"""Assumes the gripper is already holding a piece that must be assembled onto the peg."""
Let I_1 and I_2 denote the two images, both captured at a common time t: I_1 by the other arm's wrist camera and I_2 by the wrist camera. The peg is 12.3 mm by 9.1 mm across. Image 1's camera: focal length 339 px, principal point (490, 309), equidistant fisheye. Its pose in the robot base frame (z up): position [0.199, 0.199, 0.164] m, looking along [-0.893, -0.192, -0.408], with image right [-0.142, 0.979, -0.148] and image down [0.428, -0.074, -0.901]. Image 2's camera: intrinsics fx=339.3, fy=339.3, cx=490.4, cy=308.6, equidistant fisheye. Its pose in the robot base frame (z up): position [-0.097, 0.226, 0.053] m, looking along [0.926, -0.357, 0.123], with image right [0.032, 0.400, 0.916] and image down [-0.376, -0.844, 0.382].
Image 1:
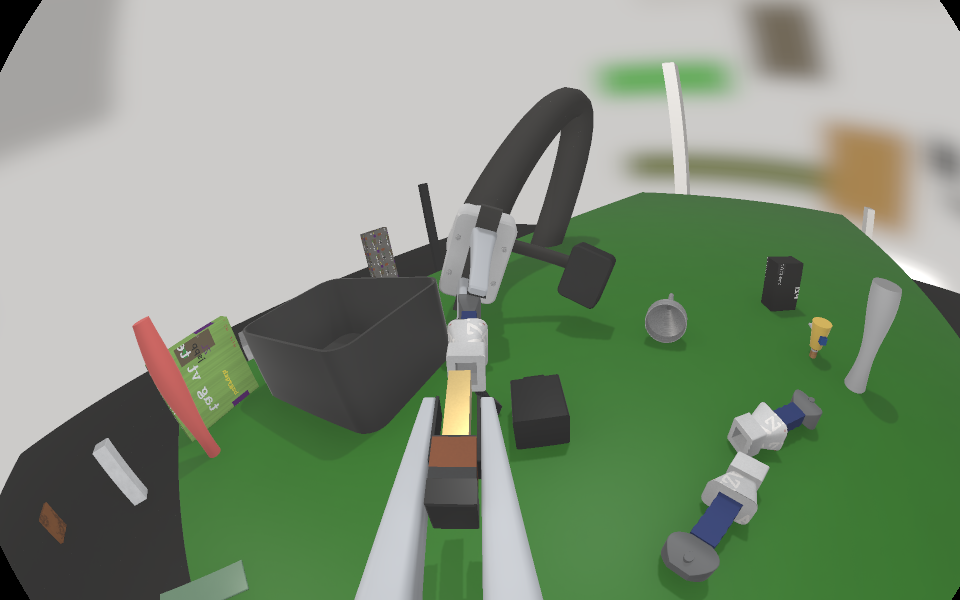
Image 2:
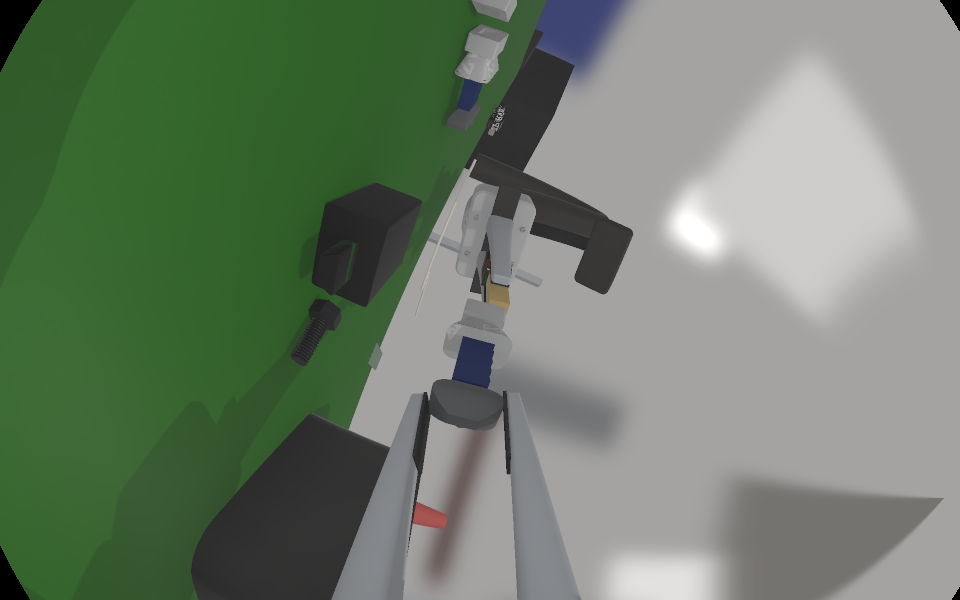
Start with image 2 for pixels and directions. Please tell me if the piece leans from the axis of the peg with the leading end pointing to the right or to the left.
Right
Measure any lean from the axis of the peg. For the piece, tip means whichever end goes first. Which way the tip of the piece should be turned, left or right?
It should be turned to the left.
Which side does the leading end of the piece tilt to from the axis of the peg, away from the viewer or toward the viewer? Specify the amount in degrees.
Away, 1°
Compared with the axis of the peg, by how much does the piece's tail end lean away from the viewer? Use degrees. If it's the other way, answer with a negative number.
-1
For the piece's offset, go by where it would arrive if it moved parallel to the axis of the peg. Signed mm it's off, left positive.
8 mm
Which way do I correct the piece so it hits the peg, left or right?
right
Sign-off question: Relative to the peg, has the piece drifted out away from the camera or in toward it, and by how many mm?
In toward the camera, 4 mm
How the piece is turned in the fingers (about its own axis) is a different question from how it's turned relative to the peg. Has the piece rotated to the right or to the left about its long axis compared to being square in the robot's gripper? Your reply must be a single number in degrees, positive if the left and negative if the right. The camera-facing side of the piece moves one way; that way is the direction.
-16
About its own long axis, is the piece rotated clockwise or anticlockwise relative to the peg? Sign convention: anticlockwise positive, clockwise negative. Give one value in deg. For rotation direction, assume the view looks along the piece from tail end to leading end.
0
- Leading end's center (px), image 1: (466, 374)
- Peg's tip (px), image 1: (460, 381)
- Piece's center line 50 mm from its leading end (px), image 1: (469, 325)
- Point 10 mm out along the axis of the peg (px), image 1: (461, 366)
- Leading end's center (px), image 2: (483, 316)
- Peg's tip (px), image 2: (497, 308)
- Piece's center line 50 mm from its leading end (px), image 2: (470, 379)
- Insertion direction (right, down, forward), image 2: [-0.01, -0.54, 0.84]
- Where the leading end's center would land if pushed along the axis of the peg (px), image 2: (483, 302)
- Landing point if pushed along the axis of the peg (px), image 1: (465, 396)
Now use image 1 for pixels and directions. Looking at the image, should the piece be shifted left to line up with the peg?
Yes
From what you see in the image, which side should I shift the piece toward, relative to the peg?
The left
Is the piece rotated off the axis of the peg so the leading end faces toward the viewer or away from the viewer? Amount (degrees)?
Toward, 6°
